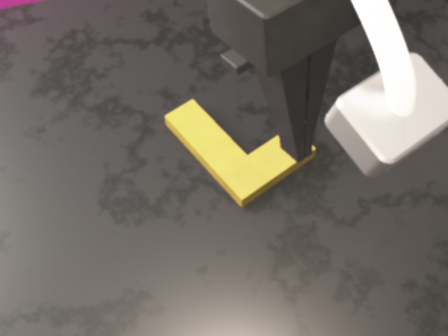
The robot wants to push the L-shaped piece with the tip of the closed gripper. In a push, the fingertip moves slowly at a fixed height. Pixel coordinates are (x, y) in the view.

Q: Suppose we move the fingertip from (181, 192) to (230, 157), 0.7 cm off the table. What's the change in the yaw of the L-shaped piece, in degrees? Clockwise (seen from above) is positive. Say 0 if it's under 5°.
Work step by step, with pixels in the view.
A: In the view, it goes mostly right.
The center of mass is at (236, 152).
The push's line passes through the center of mass.
Pushing right, through the center of mass, slides it with almost no turn.
Answer: 0
